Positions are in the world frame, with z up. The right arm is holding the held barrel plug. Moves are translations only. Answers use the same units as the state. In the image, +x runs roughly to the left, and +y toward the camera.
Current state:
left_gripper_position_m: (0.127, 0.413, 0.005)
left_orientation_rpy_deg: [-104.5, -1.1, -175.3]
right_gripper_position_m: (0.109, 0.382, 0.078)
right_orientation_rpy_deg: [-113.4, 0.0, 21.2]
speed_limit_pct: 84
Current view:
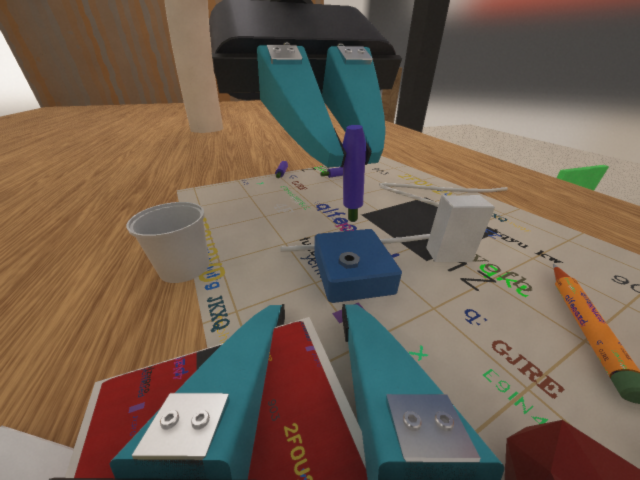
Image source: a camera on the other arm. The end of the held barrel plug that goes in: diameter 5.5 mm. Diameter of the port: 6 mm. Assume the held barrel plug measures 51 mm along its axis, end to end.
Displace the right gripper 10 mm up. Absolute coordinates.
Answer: (0.109, 0.382, 0.088)
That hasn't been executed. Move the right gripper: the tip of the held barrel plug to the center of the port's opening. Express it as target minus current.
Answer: (0.001, 0.009, -0.021)
